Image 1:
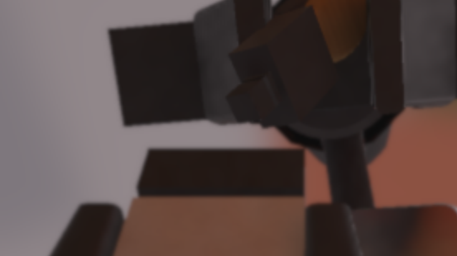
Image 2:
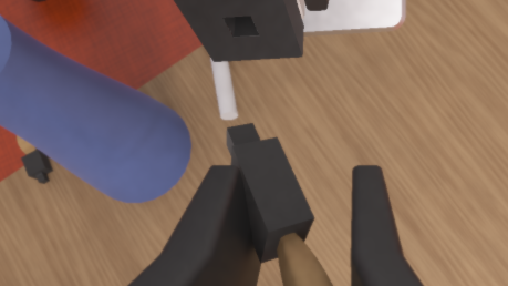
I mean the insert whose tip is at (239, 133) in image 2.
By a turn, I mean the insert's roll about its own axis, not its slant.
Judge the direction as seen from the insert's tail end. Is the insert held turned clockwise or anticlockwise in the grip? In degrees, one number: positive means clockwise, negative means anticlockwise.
18
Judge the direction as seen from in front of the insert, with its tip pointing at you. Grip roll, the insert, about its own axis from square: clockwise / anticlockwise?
anticlockwise
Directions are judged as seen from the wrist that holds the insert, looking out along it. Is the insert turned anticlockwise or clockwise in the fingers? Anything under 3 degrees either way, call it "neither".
clockwise
